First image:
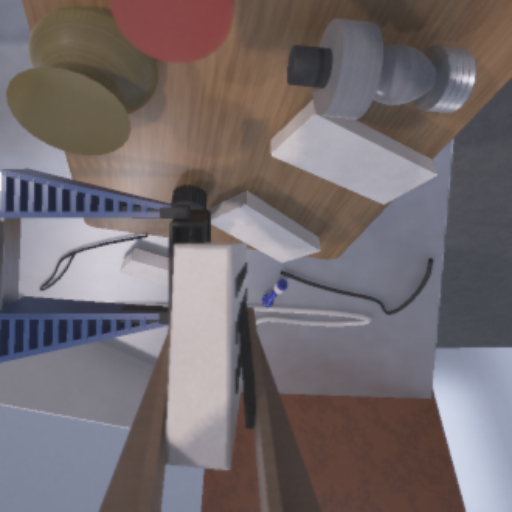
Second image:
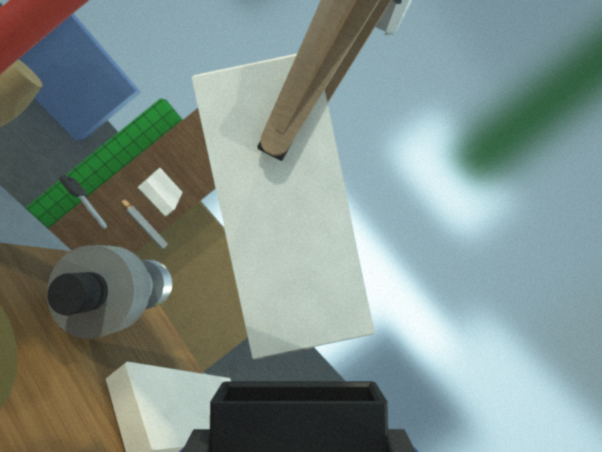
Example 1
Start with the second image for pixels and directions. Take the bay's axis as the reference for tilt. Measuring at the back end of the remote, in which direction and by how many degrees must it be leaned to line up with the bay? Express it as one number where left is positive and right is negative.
-11.8°

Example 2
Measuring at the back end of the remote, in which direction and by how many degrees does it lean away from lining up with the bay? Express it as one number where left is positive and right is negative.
+11.8°

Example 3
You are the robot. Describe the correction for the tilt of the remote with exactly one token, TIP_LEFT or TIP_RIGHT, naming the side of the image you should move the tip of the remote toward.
TIP_LEFT

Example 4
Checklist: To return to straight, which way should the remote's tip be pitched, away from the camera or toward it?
The tip should be pitched 7.0° toward the camera.

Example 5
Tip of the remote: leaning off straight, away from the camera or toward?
Away

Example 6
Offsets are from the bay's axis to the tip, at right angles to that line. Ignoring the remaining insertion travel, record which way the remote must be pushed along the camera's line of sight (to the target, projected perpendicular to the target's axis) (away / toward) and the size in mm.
Toward, 24.3 mm

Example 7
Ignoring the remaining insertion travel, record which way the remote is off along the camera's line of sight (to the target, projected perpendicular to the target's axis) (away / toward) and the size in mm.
Away, 24.3 mm

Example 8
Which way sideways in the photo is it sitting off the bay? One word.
right
